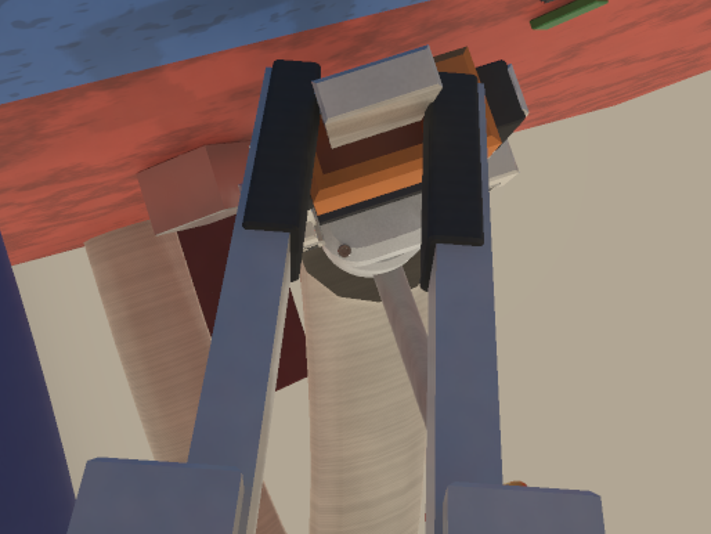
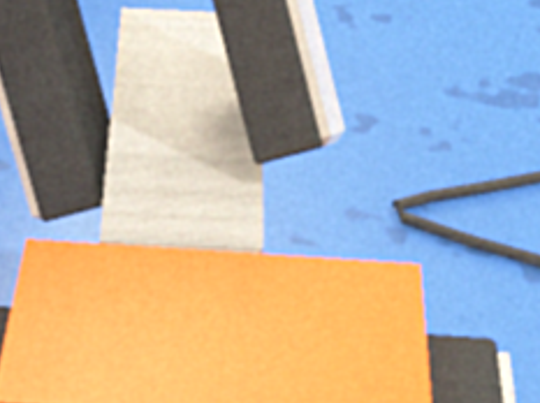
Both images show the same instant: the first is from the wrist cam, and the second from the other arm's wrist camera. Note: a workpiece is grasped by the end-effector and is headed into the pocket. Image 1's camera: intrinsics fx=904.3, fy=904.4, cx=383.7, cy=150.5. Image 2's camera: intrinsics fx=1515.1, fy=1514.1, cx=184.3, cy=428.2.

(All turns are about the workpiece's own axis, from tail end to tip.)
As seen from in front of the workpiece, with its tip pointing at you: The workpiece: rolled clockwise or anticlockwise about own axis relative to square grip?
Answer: Clockwise
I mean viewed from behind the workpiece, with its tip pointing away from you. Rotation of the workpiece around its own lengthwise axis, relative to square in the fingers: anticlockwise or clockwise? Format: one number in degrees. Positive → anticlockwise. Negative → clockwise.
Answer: +22
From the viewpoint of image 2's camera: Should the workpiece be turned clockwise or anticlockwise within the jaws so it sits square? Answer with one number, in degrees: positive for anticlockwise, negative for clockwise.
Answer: +22
